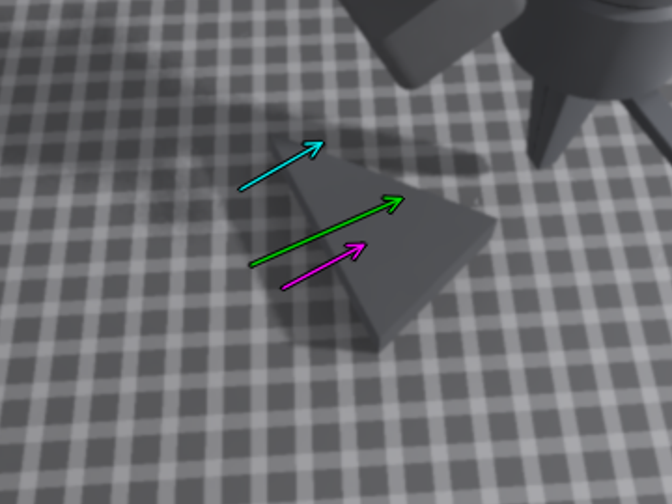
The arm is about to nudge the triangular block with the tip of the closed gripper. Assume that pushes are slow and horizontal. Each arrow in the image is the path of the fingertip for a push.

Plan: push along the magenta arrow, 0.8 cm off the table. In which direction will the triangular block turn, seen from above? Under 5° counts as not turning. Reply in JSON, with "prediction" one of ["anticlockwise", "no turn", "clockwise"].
{"prediction": "no turn"}
